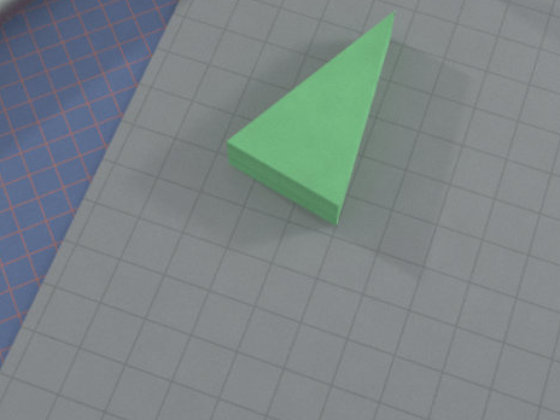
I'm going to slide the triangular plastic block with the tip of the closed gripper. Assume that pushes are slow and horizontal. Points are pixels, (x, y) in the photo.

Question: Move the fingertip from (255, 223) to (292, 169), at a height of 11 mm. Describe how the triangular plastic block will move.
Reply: It slides along with almost no turn.
